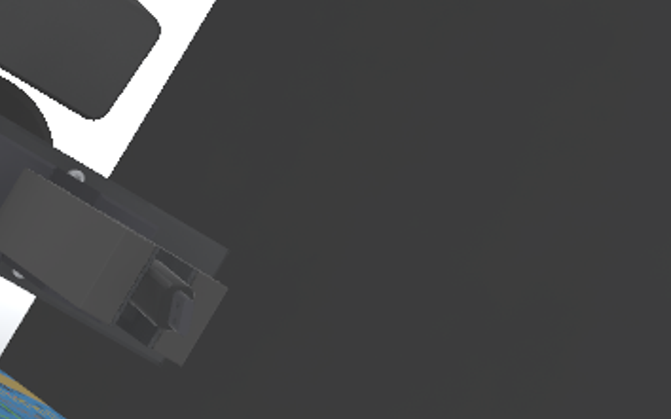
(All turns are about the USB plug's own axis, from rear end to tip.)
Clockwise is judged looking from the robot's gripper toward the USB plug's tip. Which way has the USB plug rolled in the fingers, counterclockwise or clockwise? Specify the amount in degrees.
clockwise, 22 deg
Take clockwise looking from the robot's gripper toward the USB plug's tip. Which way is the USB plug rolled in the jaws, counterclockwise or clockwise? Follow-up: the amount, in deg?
clockwise, 22 deg
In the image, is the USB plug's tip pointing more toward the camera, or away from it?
toward
